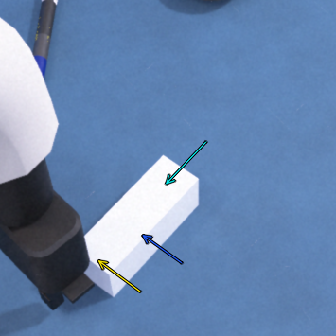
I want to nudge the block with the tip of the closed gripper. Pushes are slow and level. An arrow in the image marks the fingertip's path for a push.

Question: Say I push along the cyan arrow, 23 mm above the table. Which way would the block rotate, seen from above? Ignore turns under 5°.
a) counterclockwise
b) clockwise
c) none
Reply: c
